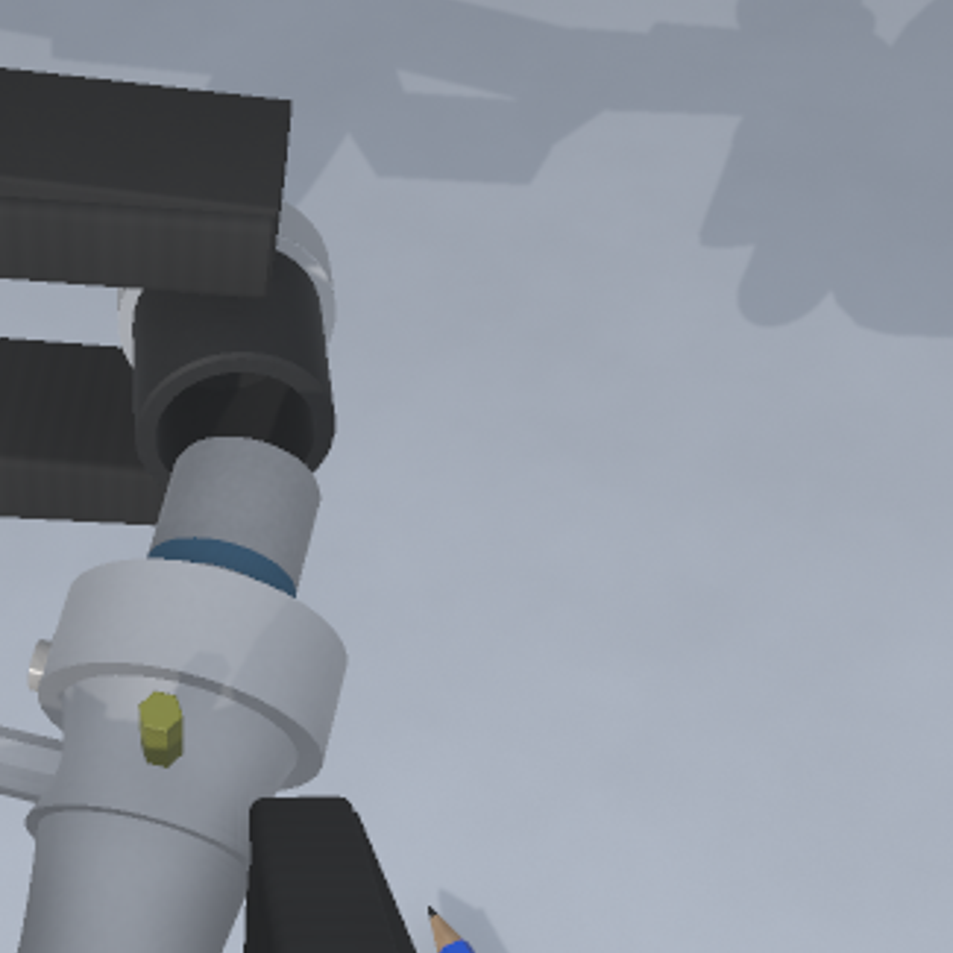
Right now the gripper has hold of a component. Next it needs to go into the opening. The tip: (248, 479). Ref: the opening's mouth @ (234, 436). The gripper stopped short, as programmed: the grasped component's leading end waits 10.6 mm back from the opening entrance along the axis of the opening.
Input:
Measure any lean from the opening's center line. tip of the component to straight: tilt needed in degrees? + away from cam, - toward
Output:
+14°

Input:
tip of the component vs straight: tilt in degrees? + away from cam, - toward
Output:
-14°

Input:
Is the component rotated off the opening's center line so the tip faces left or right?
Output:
right

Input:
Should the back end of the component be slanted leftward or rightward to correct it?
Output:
It should be slanted rightward.

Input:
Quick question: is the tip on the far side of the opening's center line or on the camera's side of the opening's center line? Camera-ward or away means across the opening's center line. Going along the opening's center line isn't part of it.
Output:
camera's side
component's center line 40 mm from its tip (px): (137, 878)
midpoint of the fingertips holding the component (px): (117, 906)
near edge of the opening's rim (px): (229, 372)
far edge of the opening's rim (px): (239, 495)
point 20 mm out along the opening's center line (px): (246, 586)
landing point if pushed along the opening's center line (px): (242, 402)
